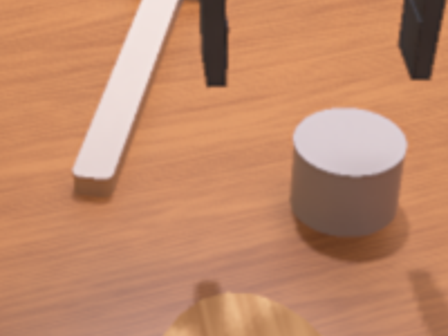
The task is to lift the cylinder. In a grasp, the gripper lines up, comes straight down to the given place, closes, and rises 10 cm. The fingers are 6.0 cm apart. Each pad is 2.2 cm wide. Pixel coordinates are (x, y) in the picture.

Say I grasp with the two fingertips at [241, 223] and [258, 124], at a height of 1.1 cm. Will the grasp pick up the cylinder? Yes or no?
No
